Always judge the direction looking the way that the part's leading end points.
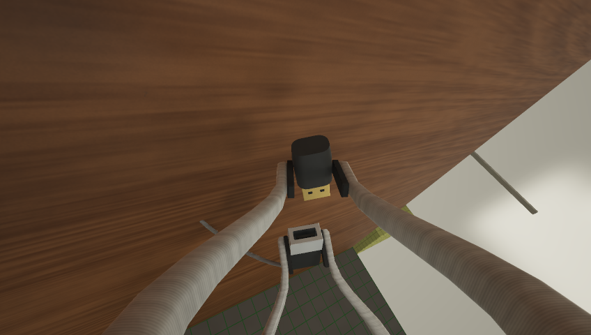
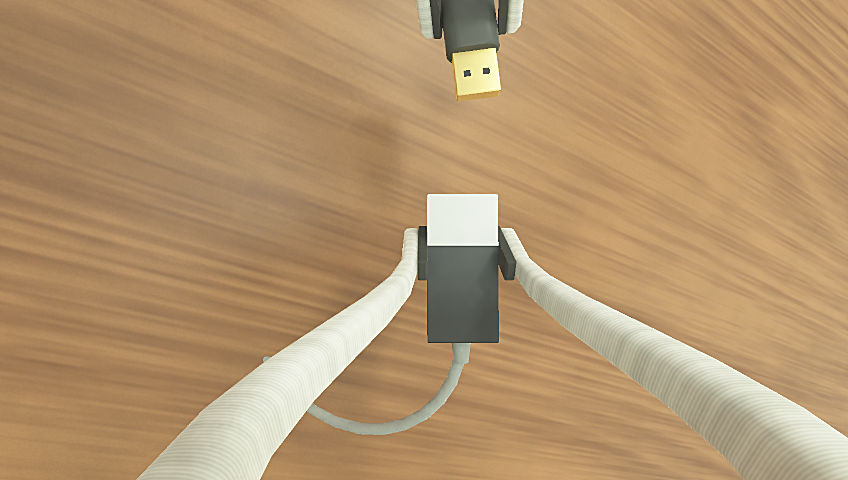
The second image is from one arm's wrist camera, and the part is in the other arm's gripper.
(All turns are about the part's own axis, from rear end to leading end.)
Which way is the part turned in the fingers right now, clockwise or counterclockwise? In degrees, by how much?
7° counterclockwise
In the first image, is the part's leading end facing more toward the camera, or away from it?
Away
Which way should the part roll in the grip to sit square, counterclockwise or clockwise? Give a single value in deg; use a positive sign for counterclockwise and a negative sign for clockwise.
-7
